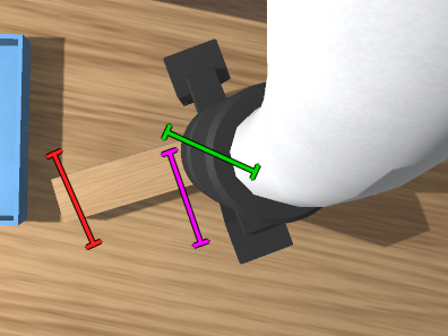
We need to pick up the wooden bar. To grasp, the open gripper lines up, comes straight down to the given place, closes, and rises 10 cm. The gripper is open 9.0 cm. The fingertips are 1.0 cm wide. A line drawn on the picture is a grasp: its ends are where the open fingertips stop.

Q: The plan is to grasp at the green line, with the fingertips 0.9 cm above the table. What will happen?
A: It slips out as the fingers close.
